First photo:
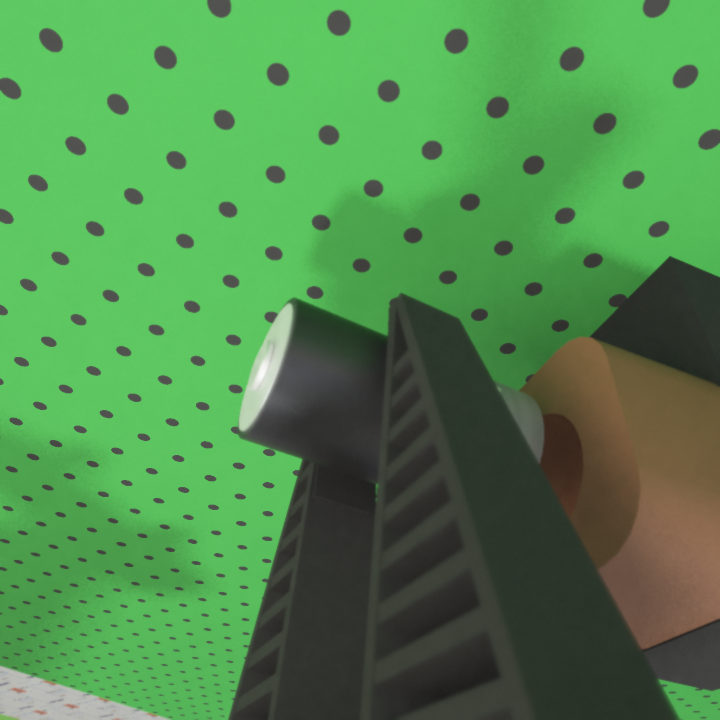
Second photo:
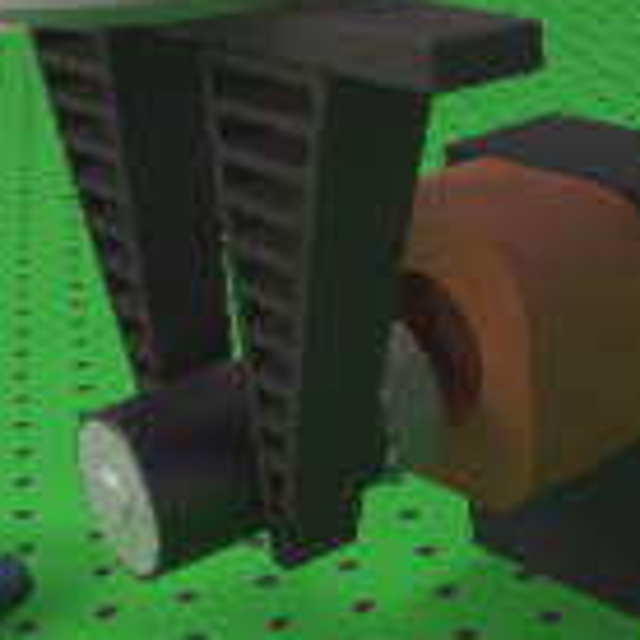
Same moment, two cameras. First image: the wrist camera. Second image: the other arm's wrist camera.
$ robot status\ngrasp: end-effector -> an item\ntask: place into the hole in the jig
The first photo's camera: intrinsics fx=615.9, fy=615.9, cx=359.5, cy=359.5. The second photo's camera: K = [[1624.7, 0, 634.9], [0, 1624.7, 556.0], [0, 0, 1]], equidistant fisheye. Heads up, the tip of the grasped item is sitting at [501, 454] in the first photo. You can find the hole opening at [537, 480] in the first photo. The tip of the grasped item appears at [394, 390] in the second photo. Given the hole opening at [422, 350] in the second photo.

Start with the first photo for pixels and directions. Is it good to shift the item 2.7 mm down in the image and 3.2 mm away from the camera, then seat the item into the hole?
Not yet. That move goes the wrong way. Tilt the item's tail end 3° down in the image and 4° away from the camera, pivoting on its leading end. Shift the item 2.7 mm down in the image and 3.2 mm toward the camera. Then slide it straight in.

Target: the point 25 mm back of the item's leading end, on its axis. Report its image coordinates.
[390, 413]

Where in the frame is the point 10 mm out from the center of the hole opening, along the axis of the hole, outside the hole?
[492, 467]

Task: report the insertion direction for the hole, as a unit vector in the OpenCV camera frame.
[0.92, 0.30, 0.24]

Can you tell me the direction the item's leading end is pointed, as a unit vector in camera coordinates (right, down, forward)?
[0.89, 0.35, 0.30]

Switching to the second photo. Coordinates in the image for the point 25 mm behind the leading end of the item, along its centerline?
[261, 441]

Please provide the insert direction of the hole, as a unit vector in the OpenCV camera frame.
[0.65, -0.39, 0.65]

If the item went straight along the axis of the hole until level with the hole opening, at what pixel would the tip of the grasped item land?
[428, 375]

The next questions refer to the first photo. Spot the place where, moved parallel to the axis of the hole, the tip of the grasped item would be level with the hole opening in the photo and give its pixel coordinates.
[532, 464]

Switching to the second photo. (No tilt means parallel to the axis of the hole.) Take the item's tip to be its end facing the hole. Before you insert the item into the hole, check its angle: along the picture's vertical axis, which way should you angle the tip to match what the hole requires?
Up

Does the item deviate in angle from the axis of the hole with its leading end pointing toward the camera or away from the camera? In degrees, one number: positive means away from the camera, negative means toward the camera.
-4

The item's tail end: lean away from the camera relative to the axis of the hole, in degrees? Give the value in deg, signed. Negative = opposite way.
4
